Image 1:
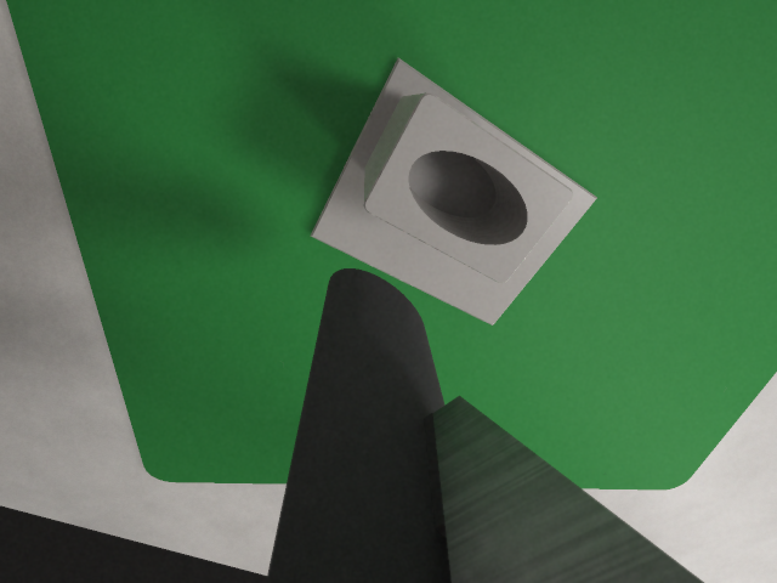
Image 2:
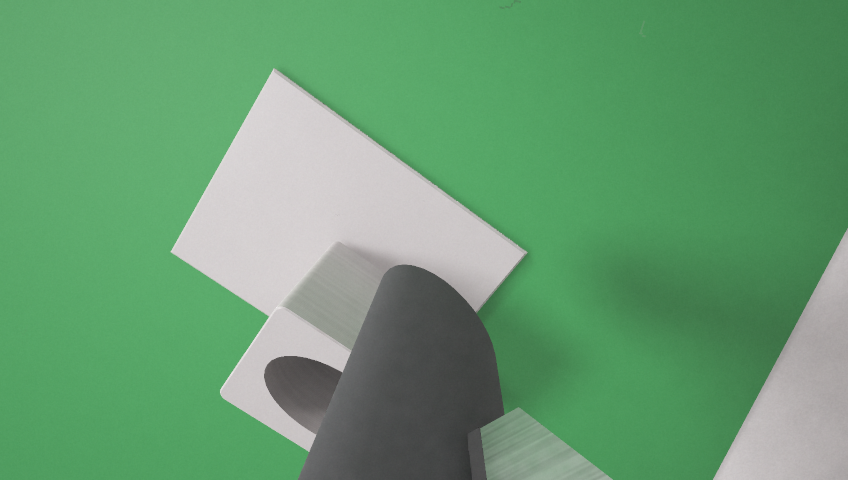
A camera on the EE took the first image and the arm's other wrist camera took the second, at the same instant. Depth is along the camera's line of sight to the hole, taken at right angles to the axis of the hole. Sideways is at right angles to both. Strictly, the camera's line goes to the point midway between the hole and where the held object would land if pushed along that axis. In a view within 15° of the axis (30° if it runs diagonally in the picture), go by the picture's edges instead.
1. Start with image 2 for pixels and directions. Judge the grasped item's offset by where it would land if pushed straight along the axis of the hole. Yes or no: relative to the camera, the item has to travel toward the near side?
No
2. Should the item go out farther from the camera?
Yes
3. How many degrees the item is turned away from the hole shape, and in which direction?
18° clockwise
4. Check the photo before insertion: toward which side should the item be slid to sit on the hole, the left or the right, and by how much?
The left, 19.0 mm
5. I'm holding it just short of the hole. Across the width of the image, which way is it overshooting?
To the right.
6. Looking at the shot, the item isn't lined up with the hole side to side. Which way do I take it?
Left
